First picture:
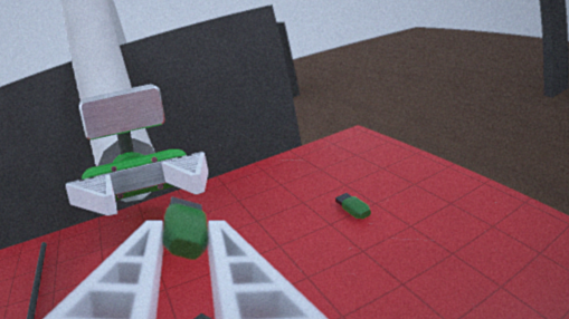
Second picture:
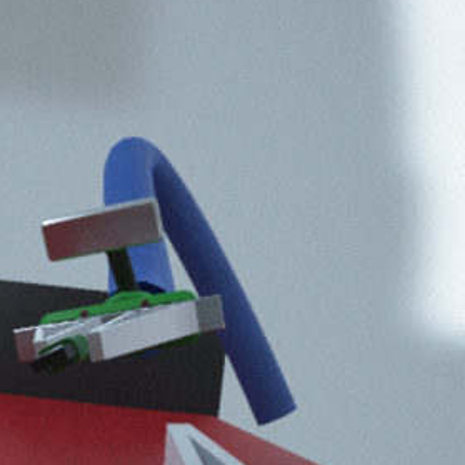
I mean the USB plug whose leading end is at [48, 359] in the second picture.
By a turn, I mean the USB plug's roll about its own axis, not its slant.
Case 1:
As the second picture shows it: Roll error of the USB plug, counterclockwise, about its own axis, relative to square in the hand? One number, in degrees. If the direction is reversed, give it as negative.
16

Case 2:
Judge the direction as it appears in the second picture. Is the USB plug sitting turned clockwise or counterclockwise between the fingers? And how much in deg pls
Counterclockwise, 16°

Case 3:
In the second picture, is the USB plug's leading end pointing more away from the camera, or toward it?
Toward

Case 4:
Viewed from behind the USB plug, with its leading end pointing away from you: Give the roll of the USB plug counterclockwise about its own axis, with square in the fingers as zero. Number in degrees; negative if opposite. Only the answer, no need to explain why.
-16
